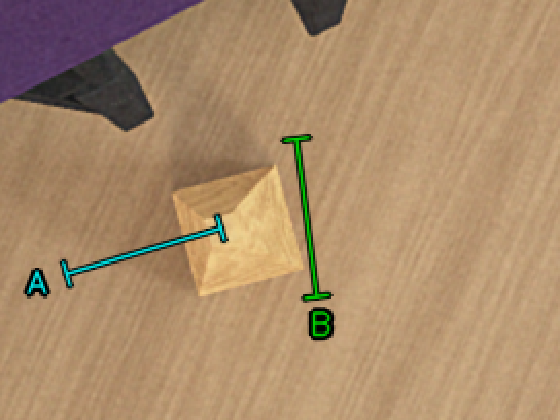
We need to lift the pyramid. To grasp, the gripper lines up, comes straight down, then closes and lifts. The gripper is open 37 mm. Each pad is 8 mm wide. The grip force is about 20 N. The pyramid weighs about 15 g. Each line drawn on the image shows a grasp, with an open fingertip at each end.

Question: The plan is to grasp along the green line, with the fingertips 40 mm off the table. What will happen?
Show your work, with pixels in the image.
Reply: Open fingertips: (296, 139) and (316, 296)
Way in: clear.
Between the pads: nothing. They close 6 mm to the side of it.
Answer: The fingers miss it, and close on air.
